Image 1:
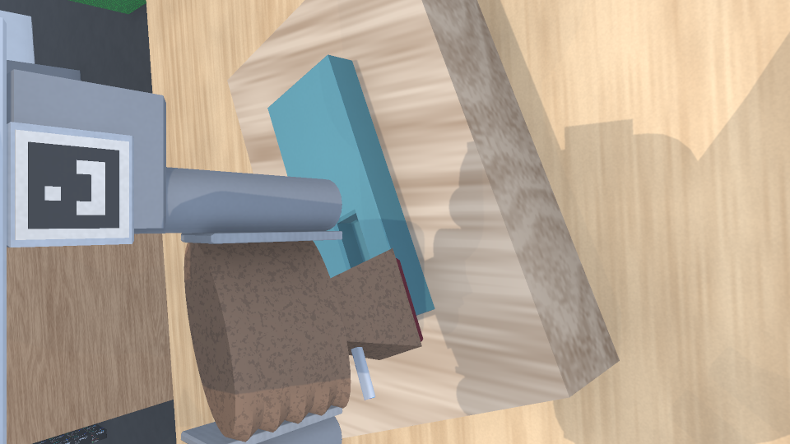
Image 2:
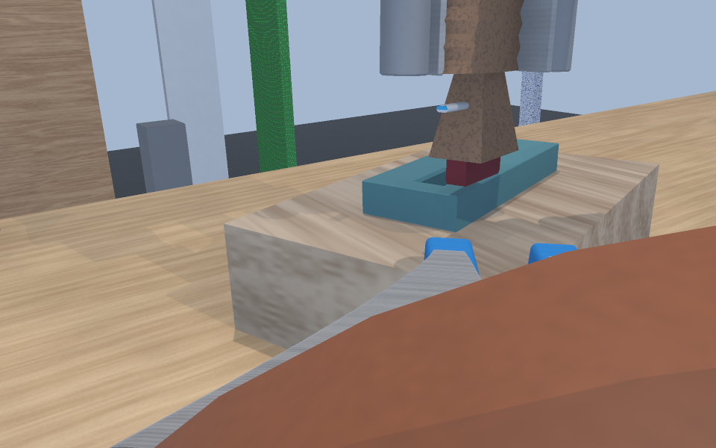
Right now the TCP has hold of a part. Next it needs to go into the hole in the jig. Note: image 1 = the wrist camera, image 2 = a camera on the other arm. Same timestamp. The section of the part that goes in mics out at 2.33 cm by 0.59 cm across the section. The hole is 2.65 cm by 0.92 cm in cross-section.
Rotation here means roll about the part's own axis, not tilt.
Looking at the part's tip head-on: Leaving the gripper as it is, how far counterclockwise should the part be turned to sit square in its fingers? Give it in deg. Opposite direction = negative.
22

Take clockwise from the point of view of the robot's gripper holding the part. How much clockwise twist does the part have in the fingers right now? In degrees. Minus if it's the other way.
-22

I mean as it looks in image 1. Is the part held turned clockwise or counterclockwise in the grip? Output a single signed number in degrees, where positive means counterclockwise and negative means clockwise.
22
